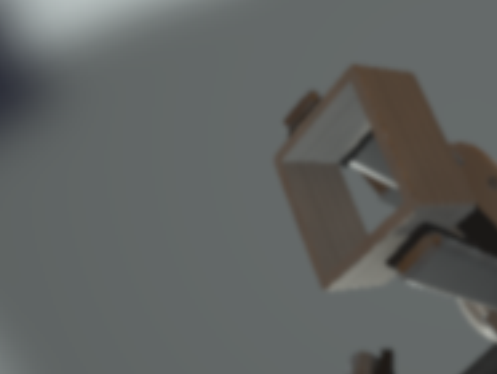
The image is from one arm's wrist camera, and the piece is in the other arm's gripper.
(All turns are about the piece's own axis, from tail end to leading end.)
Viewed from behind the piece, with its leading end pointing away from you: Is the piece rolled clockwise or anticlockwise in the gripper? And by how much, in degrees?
18.4° anticlockwise

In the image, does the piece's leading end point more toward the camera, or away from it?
Toward

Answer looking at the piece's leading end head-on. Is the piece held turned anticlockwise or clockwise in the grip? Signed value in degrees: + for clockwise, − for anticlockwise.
18.4
